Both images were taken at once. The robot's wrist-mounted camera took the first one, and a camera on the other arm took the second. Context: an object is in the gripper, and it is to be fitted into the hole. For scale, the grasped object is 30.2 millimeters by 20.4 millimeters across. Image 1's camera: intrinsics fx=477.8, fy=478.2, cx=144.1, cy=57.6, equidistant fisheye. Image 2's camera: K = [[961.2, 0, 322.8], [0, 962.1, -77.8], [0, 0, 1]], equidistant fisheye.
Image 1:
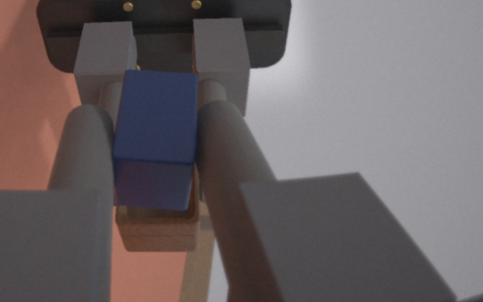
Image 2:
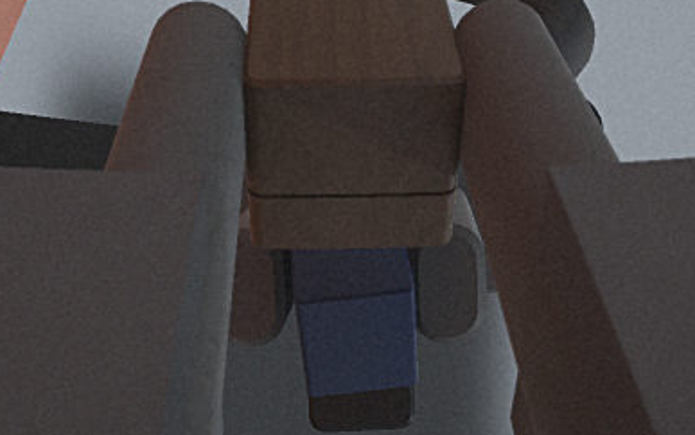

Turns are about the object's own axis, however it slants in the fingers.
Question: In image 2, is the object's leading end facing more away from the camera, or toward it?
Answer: toward
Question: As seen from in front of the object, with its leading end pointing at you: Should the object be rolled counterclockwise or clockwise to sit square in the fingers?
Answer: clockwise
